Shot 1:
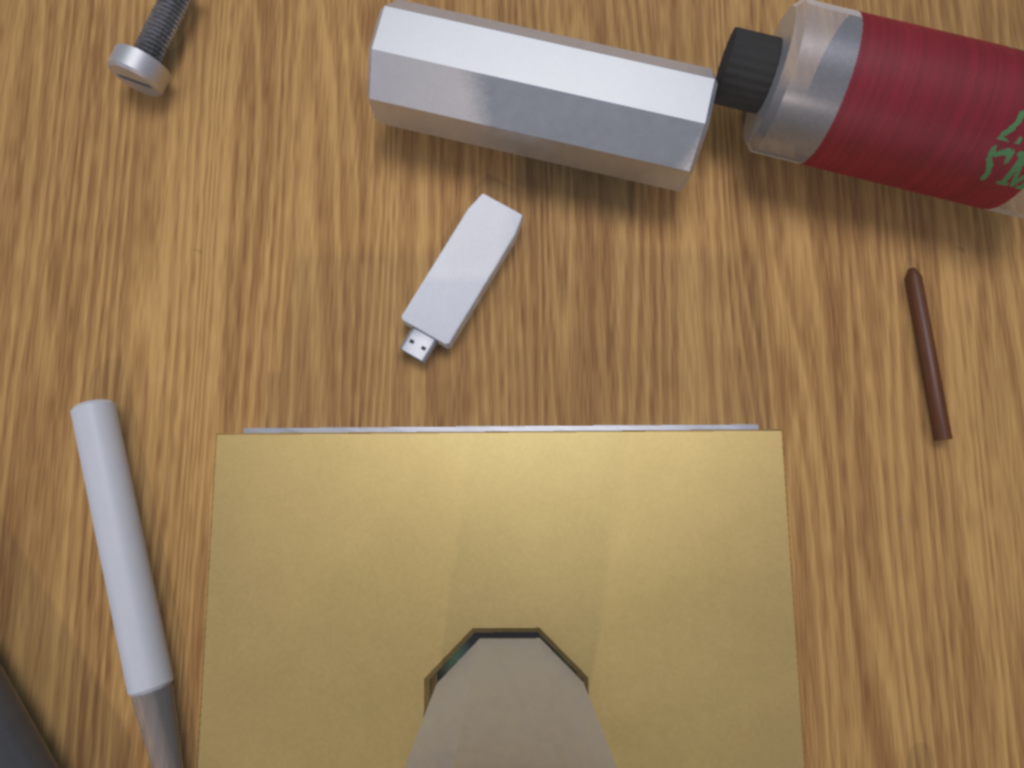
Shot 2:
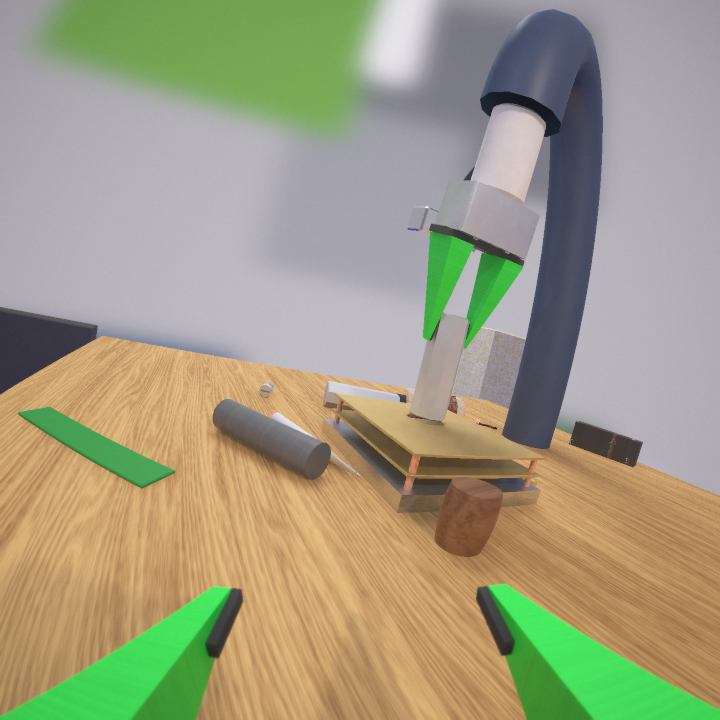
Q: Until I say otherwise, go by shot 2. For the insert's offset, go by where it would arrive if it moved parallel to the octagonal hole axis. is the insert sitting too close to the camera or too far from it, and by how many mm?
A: too far from the camera, 1 mm
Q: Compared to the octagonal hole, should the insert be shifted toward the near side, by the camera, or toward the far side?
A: Toward the near side, 1 mm.
